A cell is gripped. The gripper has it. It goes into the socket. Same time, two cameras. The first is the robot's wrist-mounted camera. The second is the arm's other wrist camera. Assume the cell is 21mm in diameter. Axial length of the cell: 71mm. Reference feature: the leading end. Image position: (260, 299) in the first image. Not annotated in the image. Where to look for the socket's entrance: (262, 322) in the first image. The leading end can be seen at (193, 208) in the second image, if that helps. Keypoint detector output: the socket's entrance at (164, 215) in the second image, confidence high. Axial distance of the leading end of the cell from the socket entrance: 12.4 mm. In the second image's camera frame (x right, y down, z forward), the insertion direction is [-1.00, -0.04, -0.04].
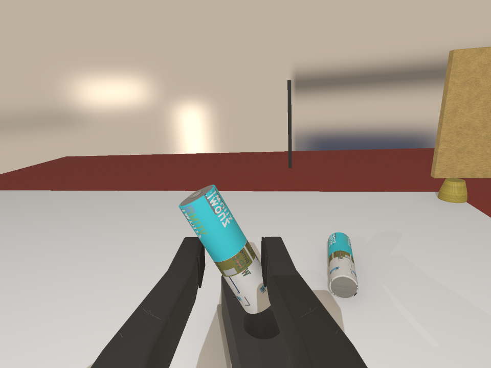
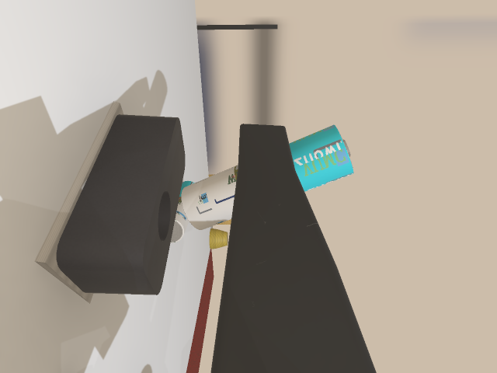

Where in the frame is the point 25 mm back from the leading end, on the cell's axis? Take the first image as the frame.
(239, 264)
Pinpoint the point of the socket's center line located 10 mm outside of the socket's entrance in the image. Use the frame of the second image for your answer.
(187, 216)
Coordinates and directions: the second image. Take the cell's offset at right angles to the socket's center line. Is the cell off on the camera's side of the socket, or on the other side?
the other side
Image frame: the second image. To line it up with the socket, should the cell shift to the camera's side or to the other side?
the camera's side
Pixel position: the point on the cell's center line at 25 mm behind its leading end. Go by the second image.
(243, 188)
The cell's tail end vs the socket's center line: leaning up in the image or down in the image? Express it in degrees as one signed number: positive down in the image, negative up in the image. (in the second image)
-22
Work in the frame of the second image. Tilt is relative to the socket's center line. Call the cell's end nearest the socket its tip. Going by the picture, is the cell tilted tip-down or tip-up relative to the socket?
tip-down
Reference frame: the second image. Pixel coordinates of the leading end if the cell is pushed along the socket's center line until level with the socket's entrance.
(166, 207)
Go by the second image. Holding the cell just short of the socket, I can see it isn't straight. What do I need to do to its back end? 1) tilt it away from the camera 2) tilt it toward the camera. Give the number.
1
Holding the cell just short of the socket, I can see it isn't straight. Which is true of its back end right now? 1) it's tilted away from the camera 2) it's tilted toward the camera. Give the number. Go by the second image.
2
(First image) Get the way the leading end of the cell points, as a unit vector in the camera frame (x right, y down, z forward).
[0.48, 0.85, 0.23]
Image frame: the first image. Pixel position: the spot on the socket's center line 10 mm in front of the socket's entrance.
(263, 307)
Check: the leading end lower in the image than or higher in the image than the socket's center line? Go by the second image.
higher
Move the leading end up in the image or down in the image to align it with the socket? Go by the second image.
down
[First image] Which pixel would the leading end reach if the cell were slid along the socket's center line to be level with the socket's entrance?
(259, 317)
